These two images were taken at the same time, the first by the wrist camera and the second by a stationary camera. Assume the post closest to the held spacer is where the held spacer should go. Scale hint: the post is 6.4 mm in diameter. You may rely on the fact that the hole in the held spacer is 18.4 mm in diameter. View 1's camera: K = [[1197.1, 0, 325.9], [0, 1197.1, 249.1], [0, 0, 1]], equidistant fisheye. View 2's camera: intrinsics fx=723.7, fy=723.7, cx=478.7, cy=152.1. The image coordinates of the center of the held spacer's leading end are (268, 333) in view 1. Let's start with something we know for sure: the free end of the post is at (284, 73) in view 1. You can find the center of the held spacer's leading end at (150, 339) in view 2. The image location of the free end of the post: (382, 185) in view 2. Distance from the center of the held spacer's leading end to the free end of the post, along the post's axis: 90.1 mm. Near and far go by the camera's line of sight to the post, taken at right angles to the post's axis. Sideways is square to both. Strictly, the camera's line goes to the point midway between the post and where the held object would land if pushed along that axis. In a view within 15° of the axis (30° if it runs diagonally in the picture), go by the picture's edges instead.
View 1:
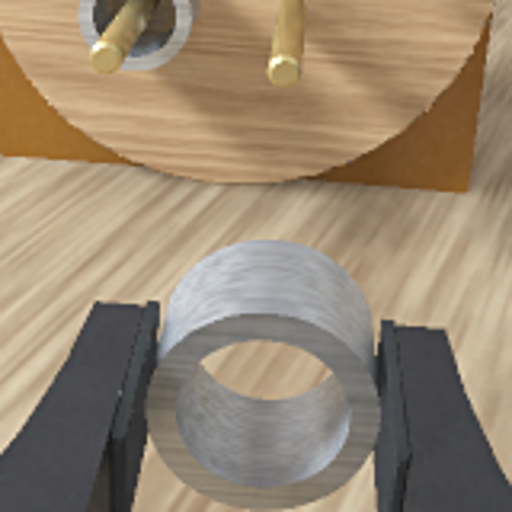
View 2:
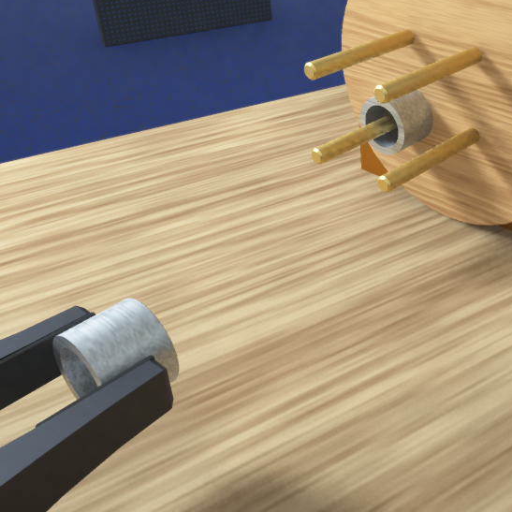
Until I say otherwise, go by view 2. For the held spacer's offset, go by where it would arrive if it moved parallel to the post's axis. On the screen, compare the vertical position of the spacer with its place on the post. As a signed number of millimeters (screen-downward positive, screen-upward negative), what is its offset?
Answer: +6 mm

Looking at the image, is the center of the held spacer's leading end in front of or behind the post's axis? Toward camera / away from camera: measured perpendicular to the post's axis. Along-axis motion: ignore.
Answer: behind

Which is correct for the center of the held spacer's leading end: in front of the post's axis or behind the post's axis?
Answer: behind
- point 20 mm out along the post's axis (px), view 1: (280, 105)
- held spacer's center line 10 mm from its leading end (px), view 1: (265, 377)
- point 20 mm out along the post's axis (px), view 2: (340, 208)
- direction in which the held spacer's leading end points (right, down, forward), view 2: [0.58, -0.36, 0.73]
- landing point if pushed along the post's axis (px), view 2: (387, 201)
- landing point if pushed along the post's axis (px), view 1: (291, 104)

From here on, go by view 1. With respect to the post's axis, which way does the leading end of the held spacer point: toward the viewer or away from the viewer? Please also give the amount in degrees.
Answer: 0°
